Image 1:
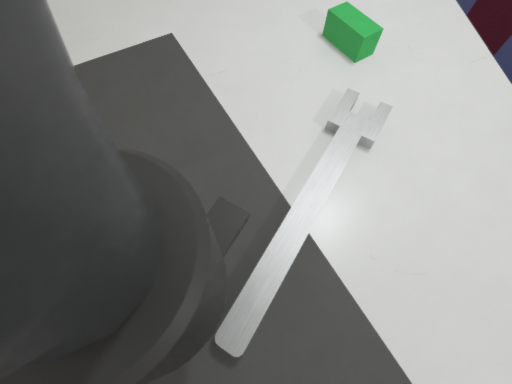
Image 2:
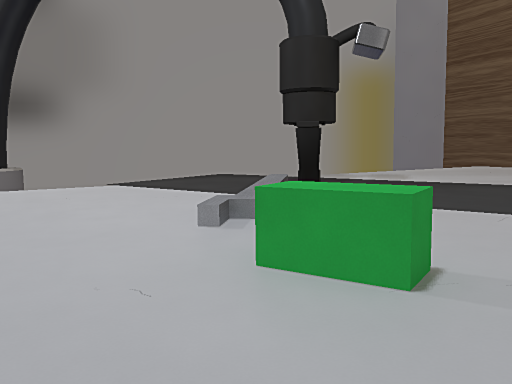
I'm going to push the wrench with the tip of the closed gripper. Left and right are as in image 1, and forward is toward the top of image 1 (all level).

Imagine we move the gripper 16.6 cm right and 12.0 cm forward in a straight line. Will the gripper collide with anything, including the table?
Yes.
